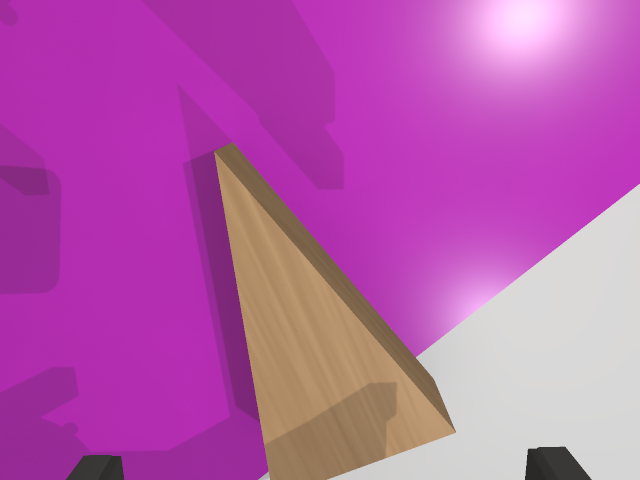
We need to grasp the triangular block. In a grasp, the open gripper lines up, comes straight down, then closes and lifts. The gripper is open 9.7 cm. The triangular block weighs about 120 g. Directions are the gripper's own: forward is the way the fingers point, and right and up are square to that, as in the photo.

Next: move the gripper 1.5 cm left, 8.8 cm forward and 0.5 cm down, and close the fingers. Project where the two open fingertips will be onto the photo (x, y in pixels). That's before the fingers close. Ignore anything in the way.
(166, 339) and (404, 335)

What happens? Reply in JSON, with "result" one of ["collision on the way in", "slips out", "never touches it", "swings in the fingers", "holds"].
{"result": "holds"}
